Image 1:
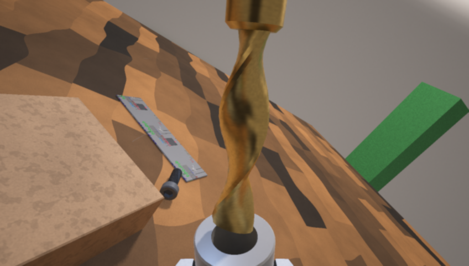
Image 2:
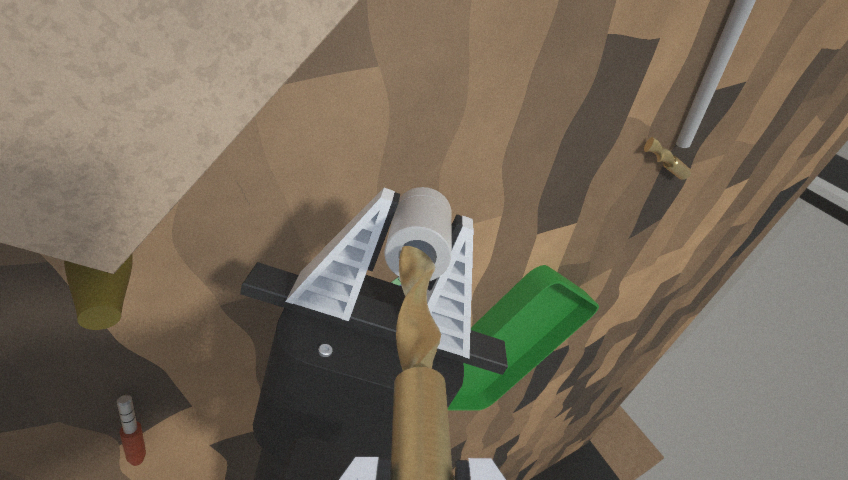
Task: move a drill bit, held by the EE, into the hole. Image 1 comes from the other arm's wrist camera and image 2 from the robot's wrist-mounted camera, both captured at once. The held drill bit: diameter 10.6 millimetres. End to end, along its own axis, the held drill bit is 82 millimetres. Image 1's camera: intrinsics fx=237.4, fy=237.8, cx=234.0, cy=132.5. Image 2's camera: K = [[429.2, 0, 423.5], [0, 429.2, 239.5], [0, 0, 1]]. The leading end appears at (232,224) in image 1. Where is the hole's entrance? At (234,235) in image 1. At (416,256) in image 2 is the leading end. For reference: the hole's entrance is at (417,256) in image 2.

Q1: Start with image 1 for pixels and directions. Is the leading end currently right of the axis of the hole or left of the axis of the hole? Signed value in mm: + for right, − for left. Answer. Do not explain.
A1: -0.5
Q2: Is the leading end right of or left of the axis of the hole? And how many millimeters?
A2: Left, 0.5 mm
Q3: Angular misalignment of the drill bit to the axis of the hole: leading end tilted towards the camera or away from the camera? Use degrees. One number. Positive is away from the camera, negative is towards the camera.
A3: 0
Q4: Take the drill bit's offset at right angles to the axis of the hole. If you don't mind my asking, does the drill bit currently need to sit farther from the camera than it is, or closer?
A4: closer
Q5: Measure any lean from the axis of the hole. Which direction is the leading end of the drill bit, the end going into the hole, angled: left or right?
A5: left
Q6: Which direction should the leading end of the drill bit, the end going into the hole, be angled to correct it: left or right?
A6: right
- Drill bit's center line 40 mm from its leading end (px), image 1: (250,60)
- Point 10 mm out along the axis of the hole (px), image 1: (234,202)
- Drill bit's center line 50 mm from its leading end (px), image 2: (420,400)
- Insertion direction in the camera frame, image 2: [0.06, -0.52, 0.85]
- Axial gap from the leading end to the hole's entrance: 2.1 mm
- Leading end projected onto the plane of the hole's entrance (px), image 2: (417,252)
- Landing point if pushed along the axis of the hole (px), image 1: (232,231)
